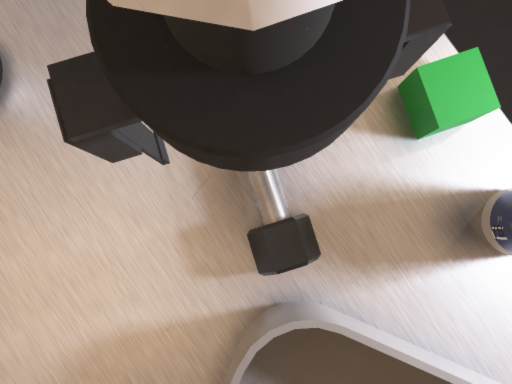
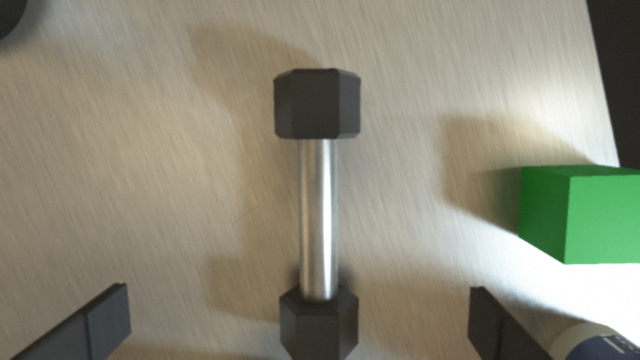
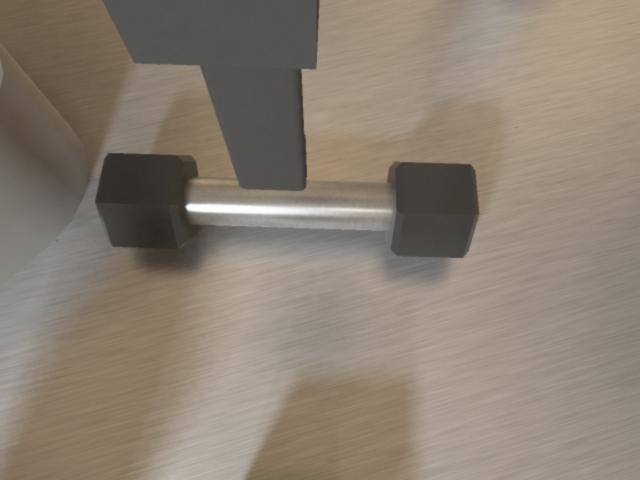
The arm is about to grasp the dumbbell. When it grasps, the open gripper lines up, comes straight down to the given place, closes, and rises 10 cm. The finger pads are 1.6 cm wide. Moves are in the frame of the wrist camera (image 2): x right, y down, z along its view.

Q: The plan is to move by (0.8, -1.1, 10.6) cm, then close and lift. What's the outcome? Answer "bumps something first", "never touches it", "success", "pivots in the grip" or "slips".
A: never touches it

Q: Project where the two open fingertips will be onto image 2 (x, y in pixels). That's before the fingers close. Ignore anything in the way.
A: (239, 224) and (407, 225)
